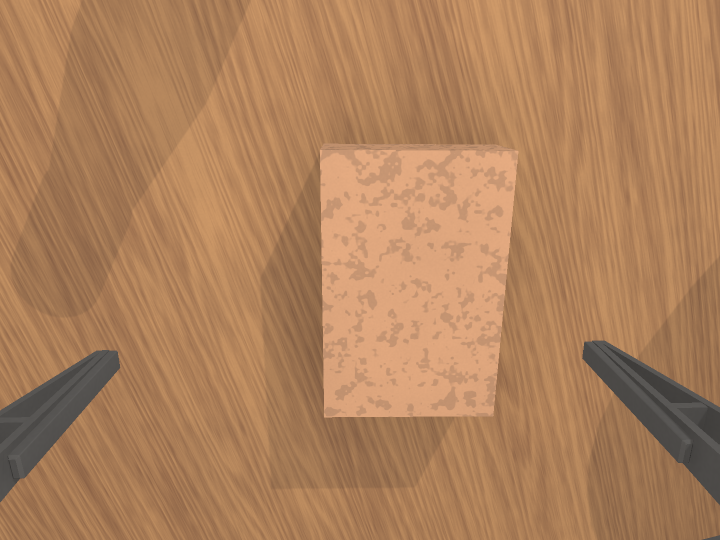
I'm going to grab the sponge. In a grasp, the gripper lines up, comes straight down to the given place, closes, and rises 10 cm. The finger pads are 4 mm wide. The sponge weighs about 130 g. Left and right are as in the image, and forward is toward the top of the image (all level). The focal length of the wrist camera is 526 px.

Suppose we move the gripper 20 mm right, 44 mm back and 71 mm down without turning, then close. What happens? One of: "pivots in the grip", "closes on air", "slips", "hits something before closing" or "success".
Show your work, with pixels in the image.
Open fingertips: (265, 376) and (540, 370)
Their height above the table: 15 mm
Way in: clear.
The fingers overlap it by 12 mm from their tips.
Width at the pads: 61 mm
Once gripped, the pads press on it head-on.
Weight: about 130 g
Center of mass: (409, 281), 36 mm horizontally from the middle of where it's gripped
The pads can hold that.
Answer: success
